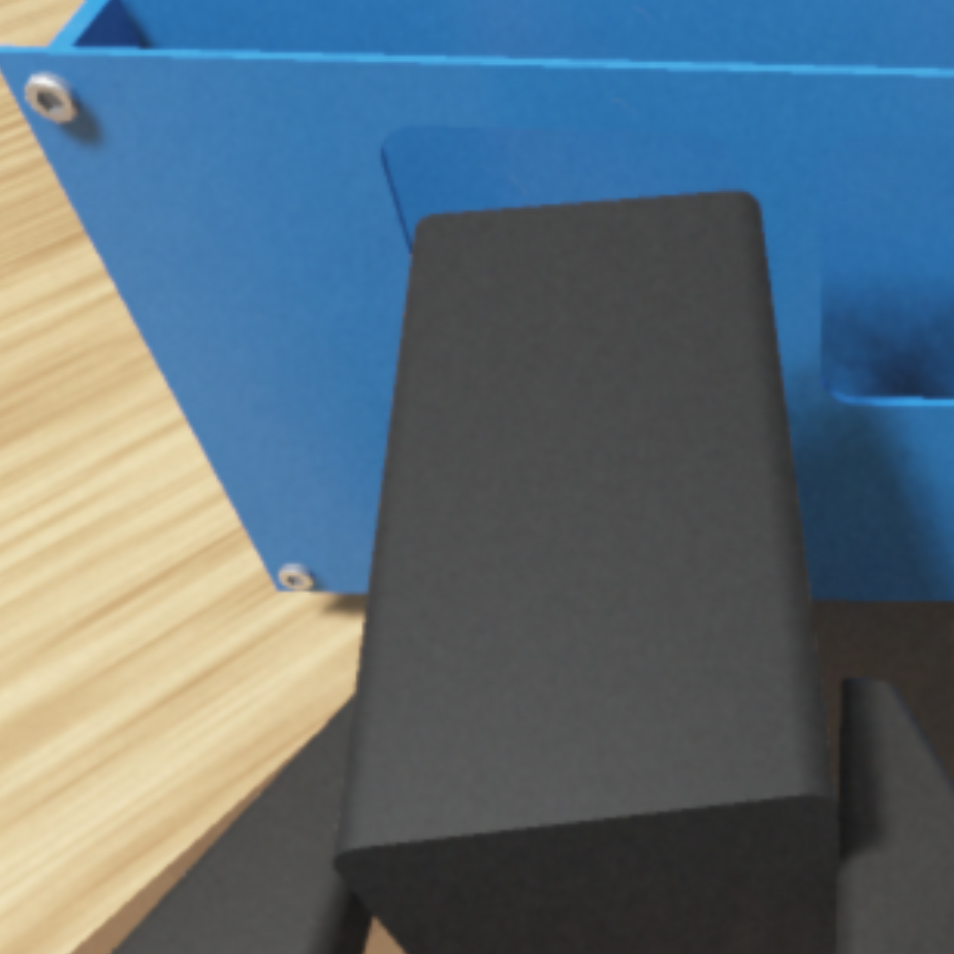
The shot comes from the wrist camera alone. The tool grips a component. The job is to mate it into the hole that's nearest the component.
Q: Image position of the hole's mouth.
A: [581, 277]
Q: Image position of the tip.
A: [613, 332]
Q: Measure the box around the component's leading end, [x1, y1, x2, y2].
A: [407, 187, 779, 453]
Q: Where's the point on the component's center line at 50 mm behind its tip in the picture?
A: [618, 642]
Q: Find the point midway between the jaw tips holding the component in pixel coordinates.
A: [632, 693]
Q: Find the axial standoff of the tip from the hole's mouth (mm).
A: 16 mm
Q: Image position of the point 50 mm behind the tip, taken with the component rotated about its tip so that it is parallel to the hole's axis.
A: [555, 631]
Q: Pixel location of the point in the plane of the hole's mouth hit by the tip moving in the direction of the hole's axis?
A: [628, 258]
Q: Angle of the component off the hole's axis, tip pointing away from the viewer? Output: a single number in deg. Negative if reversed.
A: -1
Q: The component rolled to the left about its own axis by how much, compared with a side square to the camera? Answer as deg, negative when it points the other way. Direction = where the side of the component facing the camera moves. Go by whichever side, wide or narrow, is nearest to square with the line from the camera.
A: +8
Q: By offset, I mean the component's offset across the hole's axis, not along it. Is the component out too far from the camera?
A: No
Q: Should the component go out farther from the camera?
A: Yes
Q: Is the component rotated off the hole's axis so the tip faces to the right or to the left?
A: left
